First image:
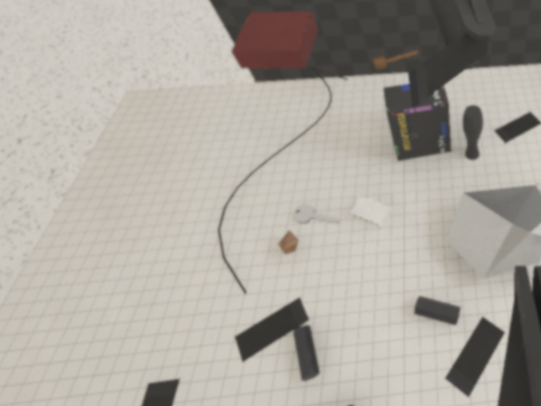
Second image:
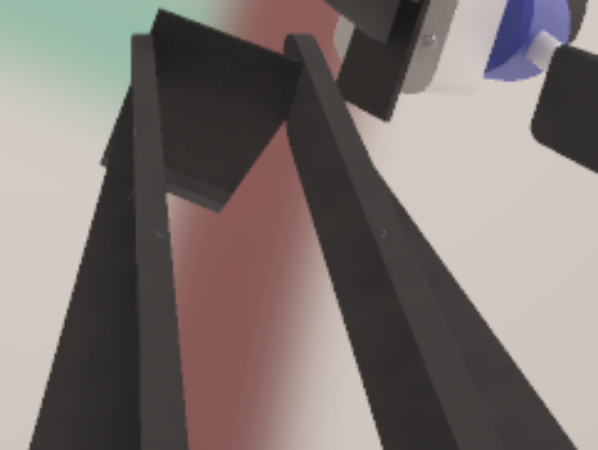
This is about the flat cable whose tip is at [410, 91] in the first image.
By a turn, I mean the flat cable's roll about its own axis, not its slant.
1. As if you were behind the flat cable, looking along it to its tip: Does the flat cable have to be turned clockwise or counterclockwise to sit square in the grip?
counterclockwise
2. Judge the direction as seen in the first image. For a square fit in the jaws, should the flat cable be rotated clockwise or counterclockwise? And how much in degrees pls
clockwise, 18°
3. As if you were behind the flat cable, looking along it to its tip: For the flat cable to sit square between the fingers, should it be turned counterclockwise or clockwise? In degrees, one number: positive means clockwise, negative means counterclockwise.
-18
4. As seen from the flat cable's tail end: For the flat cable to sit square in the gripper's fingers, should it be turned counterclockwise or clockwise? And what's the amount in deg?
counterclockwise, 18°
